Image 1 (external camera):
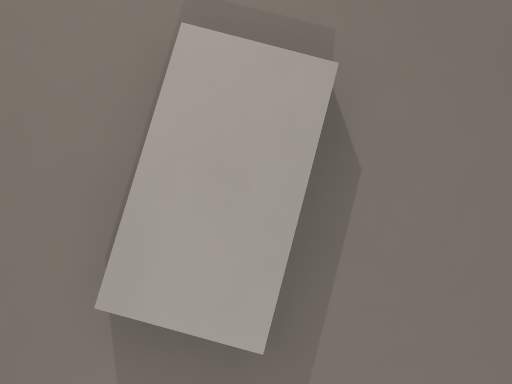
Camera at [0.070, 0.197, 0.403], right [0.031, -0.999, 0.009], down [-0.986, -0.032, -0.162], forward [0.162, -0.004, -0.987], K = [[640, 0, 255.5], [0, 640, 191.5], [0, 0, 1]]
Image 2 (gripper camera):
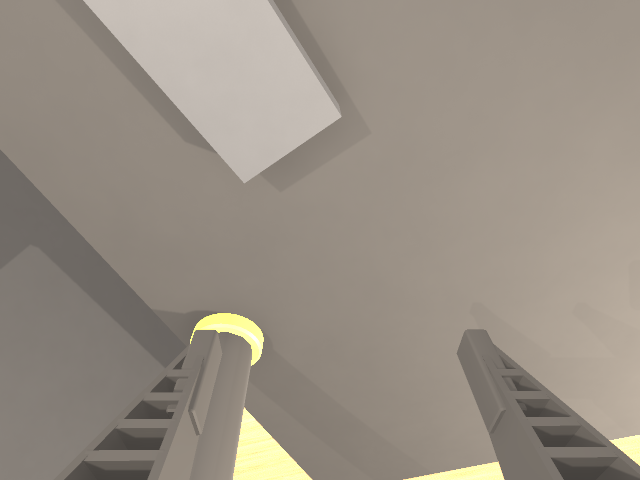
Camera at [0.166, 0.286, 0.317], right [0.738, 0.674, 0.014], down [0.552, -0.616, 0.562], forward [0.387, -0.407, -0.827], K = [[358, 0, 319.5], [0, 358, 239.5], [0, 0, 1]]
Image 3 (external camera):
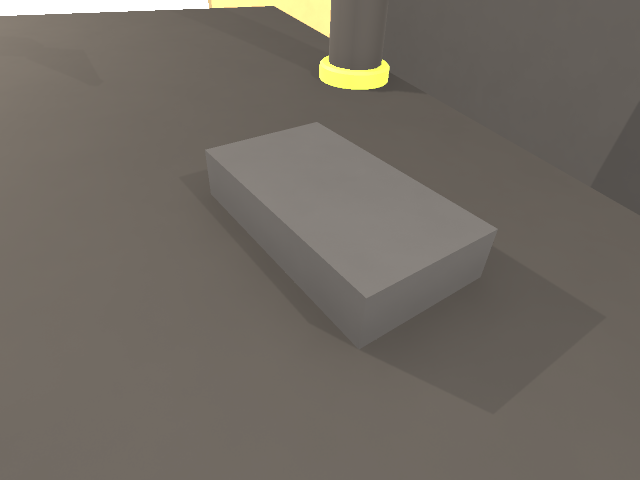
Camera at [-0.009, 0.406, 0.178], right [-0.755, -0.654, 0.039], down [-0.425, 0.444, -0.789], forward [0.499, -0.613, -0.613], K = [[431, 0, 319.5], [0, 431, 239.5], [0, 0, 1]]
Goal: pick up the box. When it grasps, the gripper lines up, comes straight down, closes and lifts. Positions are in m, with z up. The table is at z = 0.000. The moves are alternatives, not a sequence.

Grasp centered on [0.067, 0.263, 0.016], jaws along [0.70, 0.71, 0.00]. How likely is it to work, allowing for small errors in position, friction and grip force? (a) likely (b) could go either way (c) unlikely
c

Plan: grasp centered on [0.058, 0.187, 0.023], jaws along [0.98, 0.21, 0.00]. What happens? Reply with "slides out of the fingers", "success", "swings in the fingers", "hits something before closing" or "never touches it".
hits something before closing
